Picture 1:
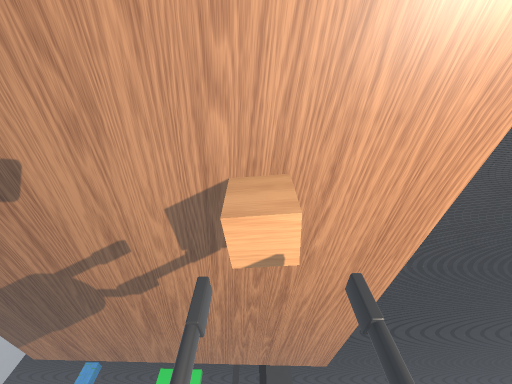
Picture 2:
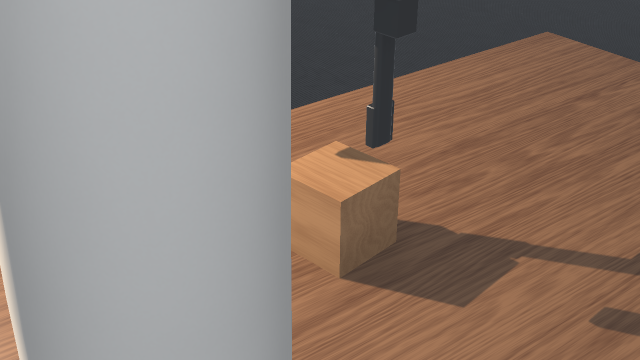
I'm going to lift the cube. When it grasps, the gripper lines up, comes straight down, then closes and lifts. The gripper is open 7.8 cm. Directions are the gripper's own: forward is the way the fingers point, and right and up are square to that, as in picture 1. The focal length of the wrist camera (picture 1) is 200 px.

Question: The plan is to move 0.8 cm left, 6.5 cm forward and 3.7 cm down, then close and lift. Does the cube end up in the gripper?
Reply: No
